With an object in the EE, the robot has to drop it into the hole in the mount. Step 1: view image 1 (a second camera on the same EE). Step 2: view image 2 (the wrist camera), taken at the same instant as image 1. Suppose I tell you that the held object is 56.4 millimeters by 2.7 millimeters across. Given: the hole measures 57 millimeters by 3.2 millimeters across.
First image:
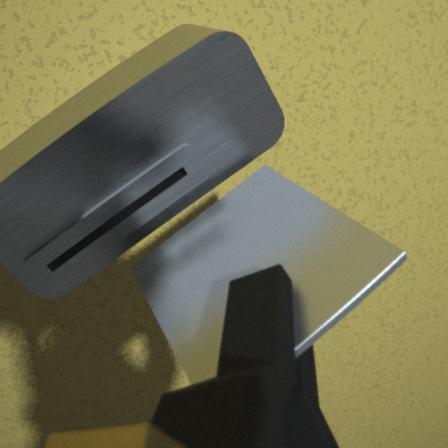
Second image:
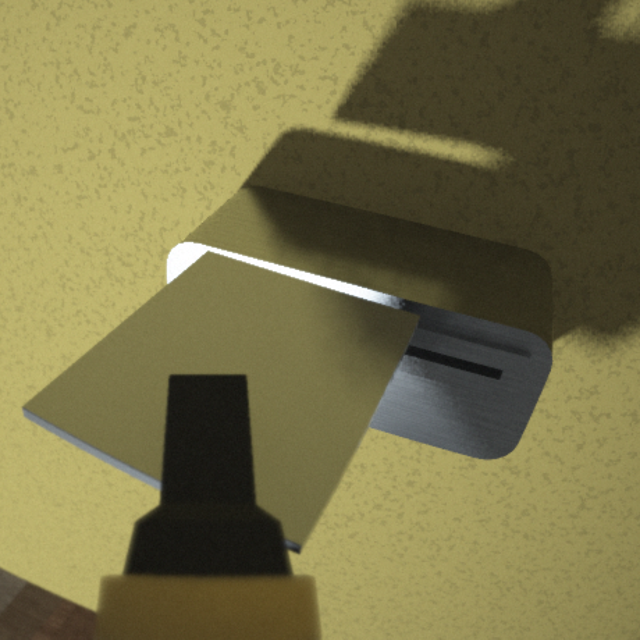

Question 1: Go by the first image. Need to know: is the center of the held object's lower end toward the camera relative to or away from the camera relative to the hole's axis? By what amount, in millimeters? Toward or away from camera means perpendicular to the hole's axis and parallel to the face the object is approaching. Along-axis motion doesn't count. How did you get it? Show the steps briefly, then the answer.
The first image: leading end at (200, 217), hole at (115, 220)
The second image: leading end at (308, 285), hole at (395, 346)
Let g be the gap along the axis, d the offset away from the first image's camera, and s the offset to the right in the first image
s ≈ 25.7 mm
In the first image it looks 7.5 mm out along the axis: 0.46 g + 0.88 d - 0.16 s = 7.5
In the second image it looks -6.5 mm out along the axis: 0.6 g - 0.79 d - 0.06 s = -6.5
Solving: g = 5.4 mm, d = 10.4 mm
Answer: 10.4 mm away
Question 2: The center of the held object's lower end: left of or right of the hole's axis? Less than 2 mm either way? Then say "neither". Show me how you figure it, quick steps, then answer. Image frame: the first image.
Leading end at (200, 217), hole at (115, 220)
Gap along the axis ≈ 5.6 mm
Pushed straight in, it lands at (195, 211)
Its miss has a component of 76.5 px right
Scale that way ≈ 2.98 px/mm
Offset = 76.5 / 2.98 = 25.7 mm
Answer: Right
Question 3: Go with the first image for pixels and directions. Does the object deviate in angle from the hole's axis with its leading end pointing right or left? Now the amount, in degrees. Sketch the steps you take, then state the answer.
Leading end at (200, 217)
50 mm back along its center line: (273, 296)
If it were straight, that would be at (263, 304)
The difference has a component of 12.4 px right
At about 4.05 px/mm, that's 12.4 / 4.05 = 3.1 mm
Its back end leans asin(3.1 / 50) = 4° that way, so its leading end points left
Answer: 4 deg left
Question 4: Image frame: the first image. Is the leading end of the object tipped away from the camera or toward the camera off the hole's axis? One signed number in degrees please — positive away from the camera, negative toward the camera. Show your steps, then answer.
If it were straight, the object would be seen about 31° from end-on
It's seen about 31° from end-on
Its back end leans 31 - 31 = 0°
Answer: 0
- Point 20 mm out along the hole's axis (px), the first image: (124, 250)
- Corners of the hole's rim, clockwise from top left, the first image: (46, 265), (182, 166), (187, 174), (52, 272)
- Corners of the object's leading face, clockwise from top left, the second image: (208, 249), (420, 315), (418, 324), (208, 258)
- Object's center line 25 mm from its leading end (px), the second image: (263, 341)
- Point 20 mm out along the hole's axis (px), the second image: (376, 395)
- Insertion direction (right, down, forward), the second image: [0.45, -0.42, 0.79]
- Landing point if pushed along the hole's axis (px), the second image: (315, 274)
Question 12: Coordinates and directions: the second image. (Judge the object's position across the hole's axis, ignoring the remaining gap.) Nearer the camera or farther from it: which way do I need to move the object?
Farther from it.
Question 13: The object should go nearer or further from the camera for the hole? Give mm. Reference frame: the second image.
Further, 8.9 mm.
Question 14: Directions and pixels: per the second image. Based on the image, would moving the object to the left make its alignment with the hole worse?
Yes
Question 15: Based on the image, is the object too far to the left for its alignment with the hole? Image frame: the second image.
Yes
